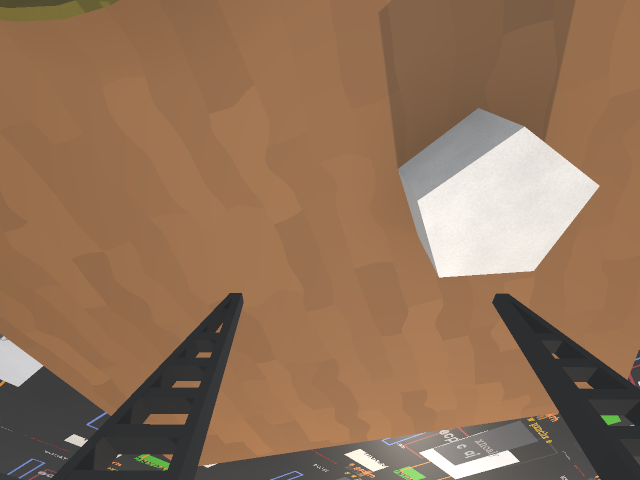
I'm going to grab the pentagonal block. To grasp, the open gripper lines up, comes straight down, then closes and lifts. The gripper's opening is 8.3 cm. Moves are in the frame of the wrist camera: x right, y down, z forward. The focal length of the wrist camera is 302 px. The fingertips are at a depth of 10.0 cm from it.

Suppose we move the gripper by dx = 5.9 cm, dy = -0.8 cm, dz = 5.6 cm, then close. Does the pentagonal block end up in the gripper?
No.

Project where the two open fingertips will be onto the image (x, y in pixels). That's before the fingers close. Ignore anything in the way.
(384, 260) and (545, 261)

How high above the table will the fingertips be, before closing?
2.1 cm
